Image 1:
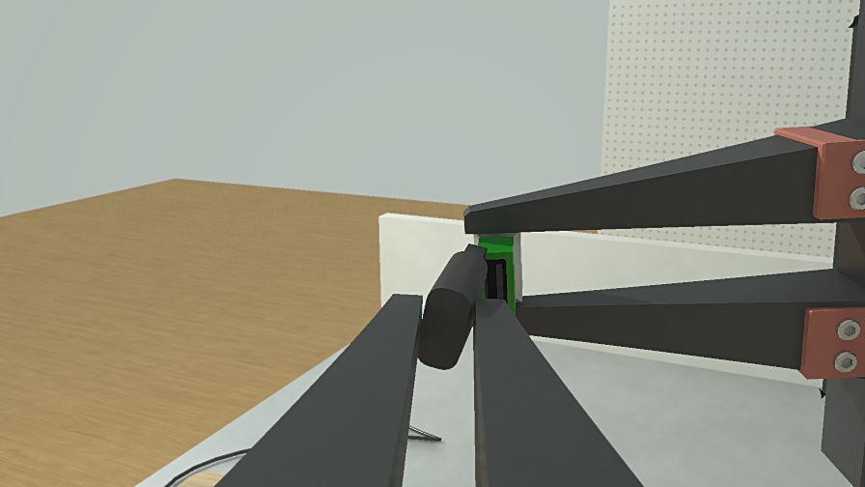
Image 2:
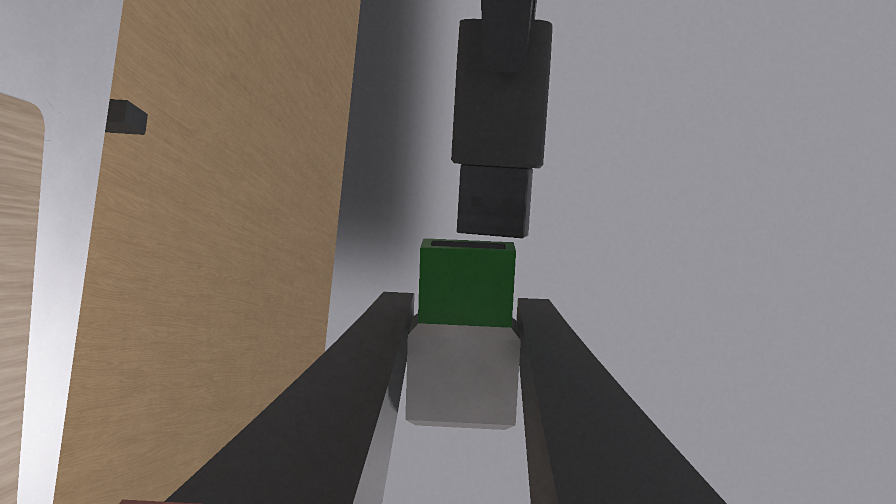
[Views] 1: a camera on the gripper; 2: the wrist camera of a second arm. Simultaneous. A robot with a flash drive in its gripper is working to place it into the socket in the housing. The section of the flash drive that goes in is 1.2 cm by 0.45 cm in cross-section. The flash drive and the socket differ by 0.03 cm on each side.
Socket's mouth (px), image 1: (495, 285)
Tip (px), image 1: (472, 270)
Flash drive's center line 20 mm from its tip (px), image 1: (457, 299)
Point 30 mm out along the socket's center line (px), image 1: (489, 338)
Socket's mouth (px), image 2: (468, 244)
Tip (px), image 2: (492, 234)
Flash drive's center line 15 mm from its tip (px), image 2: (498, 148)
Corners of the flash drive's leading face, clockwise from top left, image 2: (455, 233), (462, 231), (528, 236), (523, 238)
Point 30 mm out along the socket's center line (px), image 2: (476, 62)
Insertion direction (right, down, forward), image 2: [-0.04, 0.98, 0.20]
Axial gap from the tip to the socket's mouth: 1.0 mm
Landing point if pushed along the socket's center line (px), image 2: (492, 240)
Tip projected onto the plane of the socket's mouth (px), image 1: (472, 269)
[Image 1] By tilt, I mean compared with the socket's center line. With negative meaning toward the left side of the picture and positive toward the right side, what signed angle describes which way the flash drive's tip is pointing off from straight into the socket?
+4.8°
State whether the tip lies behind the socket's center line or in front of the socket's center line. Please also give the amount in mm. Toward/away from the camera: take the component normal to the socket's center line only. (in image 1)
3.1 mm in front
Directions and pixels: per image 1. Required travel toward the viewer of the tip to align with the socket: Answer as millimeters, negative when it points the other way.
-3.1
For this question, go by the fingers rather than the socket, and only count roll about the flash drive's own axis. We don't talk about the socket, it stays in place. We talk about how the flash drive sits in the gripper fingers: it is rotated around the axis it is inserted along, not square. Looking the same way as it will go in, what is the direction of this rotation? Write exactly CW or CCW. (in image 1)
CW
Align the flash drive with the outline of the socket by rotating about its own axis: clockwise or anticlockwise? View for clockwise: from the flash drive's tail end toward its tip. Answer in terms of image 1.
Anticlockwise
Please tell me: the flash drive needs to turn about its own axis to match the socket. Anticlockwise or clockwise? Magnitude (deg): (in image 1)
14.7° anticlockwise
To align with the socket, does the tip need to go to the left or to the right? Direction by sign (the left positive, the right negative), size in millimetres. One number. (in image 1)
-5.7
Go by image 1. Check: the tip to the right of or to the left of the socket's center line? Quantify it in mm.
5.7 mm left
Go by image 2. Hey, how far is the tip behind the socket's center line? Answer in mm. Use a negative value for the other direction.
5.0
